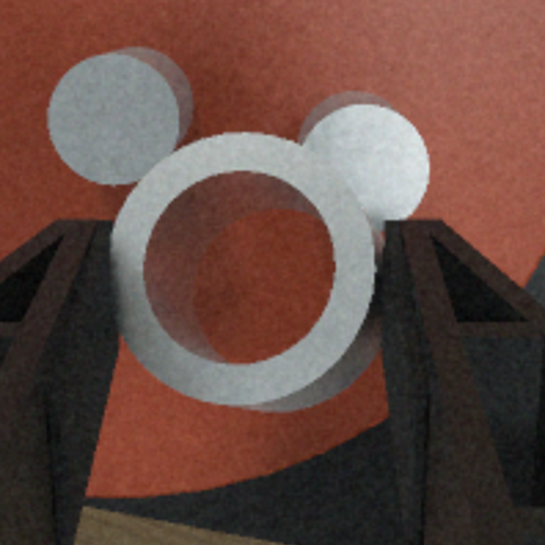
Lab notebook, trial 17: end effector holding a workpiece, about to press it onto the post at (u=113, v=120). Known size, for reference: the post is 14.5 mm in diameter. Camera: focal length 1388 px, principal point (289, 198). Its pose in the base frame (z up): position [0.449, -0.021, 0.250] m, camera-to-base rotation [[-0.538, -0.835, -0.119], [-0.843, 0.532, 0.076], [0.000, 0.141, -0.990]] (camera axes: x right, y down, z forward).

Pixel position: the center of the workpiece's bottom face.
(276, 292)
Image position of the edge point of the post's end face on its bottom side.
(114, 185)
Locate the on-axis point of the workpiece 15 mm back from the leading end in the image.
(249, 273)
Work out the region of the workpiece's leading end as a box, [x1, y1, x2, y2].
[161, 175, 394, 411]
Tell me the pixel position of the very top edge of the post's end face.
(112, 54)
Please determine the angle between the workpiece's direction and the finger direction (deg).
34
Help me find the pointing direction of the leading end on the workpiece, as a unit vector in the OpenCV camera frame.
[0.16, 0.18, 0.97]
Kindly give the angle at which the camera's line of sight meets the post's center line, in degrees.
9
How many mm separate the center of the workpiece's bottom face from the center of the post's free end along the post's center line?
Can't tell exactly from nearly end-on: about 1 to 18 mm. A look from the side would help.
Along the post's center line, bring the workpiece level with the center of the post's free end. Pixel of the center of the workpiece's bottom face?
(277, 272)
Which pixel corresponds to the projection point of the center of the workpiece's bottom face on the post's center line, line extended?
(100, 129)
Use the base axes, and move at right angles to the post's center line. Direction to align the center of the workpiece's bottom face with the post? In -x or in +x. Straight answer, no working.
+x
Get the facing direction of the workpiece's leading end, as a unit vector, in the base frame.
[-0.35, 0.03, -0.93]
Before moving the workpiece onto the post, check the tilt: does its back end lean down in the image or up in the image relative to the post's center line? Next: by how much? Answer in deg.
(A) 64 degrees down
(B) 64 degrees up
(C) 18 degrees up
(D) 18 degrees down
C
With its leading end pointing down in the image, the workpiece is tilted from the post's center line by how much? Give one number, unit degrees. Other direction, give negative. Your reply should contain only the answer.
18
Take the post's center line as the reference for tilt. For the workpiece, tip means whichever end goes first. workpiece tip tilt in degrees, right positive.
9
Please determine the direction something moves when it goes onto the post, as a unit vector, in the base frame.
[0.00, 0.00, -1.00]
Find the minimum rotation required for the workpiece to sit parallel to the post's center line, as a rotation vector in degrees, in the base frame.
[-2, -21, 0]
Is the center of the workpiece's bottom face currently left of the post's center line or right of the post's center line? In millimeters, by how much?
18.0 mm right
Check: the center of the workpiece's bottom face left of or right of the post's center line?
Right
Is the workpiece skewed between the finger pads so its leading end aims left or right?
Right
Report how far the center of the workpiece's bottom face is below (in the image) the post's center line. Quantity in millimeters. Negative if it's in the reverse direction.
17.0
